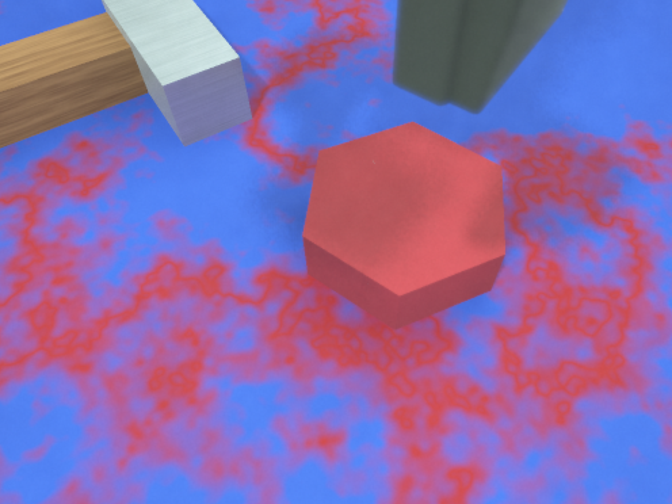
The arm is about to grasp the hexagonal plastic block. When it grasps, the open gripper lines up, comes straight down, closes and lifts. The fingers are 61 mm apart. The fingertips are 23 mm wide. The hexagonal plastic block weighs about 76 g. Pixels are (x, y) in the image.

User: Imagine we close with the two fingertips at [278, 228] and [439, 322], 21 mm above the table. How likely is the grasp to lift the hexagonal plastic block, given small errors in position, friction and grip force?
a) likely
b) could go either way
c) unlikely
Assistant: b
